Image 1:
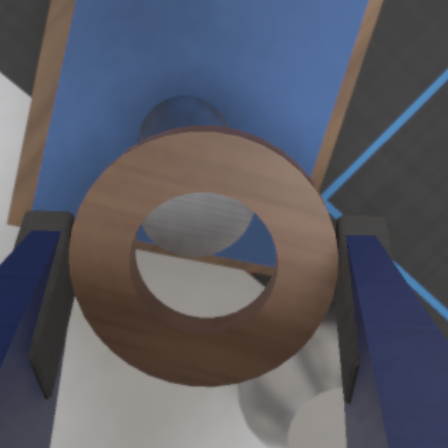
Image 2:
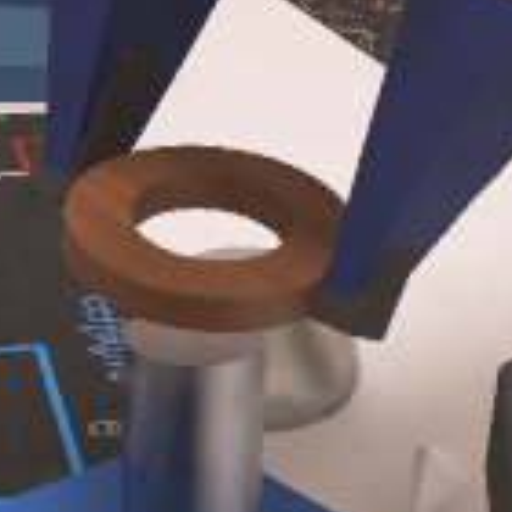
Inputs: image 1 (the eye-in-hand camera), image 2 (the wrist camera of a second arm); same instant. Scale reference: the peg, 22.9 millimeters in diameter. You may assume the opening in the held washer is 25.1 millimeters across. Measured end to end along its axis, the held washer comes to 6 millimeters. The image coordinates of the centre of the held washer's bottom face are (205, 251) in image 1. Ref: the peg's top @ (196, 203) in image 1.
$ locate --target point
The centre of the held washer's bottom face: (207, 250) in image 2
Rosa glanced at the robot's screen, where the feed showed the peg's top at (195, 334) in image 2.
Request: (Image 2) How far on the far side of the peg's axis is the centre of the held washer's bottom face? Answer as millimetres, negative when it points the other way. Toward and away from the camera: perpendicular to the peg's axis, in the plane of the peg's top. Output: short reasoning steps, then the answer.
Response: Image 2: leading end at (207, 250), peg at (195, 334)
Image 1: leading end at (205, 251), peg at (196, 203)
Let g be the gap along the axis, d the offset away from image 2's camera, and s the offset to the right in image 2
s ≈ 1.6 mm
In image 2 it looks 13.2 mm out along the axis: 0.91 g + 0.42 d = 13.2
In image 1 it looks 8.7 mm out along the axis: 0.39 g + 0.84 d + 0.37 s = 8.7
Solving: g = 12.8 mm, d = 3.7 mm
Answer: 3.7

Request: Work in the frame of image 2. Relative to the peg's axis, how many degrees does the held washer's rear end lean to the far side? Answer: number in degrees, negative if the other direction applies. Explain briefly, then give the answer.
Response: If it were straight, the held washer would be seen about 68° from end-on
It's seen about 58° from end-on
Its rear end leans 68 - 58 = 10° to the near side, so its leading end points to the far side
Answer: -10

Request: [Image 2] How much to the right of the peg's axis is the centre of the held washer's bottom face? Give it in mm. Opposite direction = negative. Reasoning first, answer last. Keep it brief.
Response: Leading end at (207, 250), peg at (195, 334)
Gap along the axis ≈ 12.9 mm
Pushed straight on, it lands at (205, 325)
Its miss has a component of 10.4 px right
Scale that way ≈ 6.3 px/mm
Offset = 10.4 / 6.3 = 1.7 mm
Answer: 1.7

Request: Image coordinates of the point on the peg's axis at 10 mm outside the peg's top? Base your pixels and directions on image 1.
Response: (201, 224)

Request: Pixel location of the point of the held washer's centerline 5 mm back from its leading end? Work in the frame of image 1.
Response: (203, 261)

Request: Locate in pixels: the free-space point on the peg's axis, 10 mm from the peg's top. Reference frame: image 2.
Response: (196, 276)

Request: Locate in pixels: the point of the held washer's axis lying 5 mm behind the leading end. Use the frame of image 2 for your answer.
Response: (210, 223)

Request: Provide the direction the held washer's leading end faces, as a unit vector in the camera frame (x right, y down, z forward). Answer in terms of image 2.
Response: [-0.11, 0.85, 0.51]

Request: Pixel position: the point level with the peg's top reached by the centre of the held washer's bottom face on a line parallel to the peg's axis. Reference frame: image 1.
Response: (200, 221)

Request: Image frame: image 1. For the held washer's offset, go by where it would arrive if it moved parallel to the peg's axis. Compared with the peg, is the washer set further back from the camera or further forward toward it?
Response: Further back

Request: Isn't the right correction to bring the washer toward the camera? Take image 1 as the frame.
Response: Yes
